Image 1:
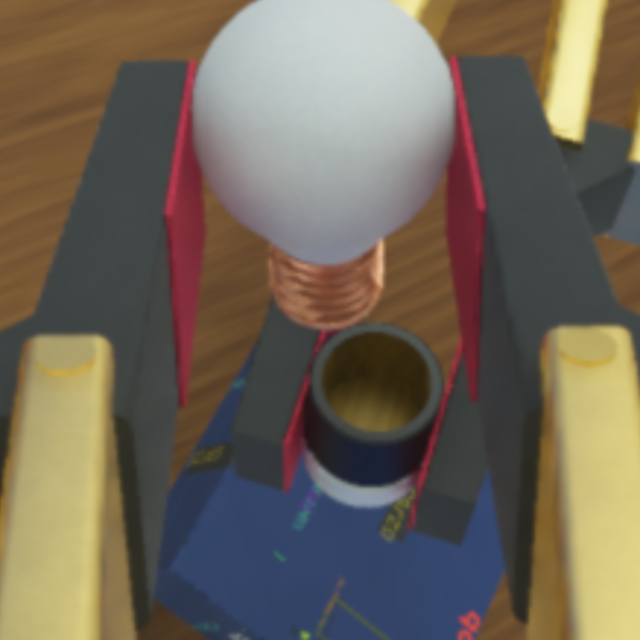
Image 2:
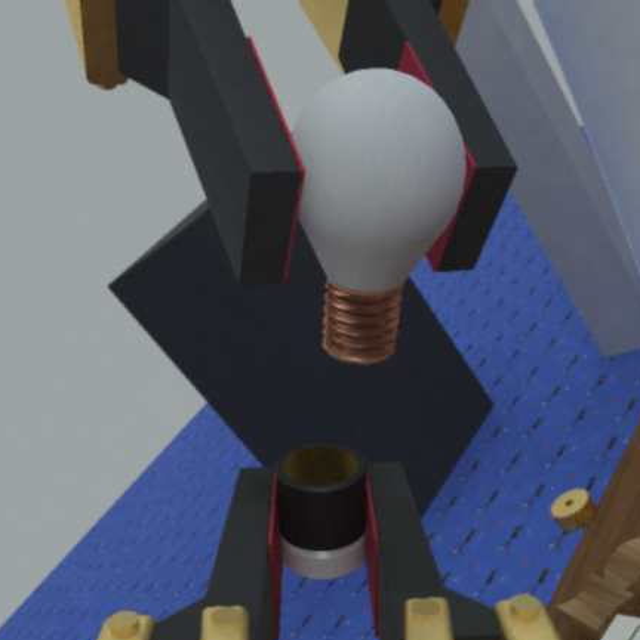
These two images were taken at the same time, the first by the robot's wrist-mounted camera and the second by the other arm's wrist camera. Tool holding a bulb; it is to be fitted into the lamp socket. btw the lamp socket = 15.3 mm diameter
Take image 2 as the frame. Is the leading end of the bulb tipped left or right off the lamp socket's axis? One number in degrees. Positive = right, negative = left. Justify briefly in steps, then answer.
Leading end at (358, 347)
30 mm back along its center line: (374, 180)
If it were straight, that would be at (357, 176)
The difference has a component of 16.4 px right
At about 6.08 px/mm, that's 16.4 / 6.08 = 2.7 mm
Its back end leans asin(2.7 / 30) = 5° that way, so its leading end points left
=> -5
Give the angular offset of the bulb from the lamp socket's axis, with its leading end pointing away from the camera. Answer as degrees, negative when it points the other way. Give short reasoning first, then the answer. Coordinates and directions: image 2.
If it were straight, the bulb would be seen about 67° from end-on
It's seen about 63° from end-on
Its back end leans 67 - 63 = 4° closer to the camera, so its leading end points farther from the camera
=> +4
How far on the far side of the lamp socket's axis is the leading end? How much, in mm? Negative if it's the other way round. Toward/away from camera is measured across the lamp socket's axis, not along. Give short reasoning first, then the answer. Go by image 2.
Image 2: leading end at (358, 347), lamp socket at (320, 465)
Image 1: leading end at (326, 286), lamp socket at (376, 380)
Let g be the gap along the axis, d the offset away from image 2's camera, and s the offset to the right in image 2
s ≈ 7.9 mm
In image 2 it looks 21.7 mm out along the axis: 0.86 g + 0.51 d - 0.01 s = 21.7
In image 1 it looks 10.3 mm out along the axis: 0.46 g - 0.88 d + 0.14 s = 10.3
Solving: g = 24.1 mm, d = 2.1 mm
=> +2.1
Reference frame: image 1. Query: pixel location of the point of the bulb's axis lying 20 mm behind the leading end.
(324, 184)
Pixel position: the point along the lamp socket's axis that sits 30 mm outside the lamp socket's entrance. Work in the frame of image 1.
(395, 268)
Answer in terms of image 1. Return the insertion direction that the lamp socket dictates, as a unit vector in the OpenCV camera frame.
[-0.06, 0.55, 0.83]
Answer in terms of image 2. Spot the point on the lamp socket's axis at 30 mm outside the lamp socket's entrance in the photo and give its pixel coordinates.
(314, 323)
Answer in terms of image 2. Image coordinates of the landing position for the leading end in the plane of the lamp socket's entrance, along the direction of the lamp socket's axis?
(359, 459)
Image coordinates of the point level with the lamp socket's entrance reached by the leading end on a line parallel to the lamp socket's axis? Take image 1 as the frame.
(317, 375)
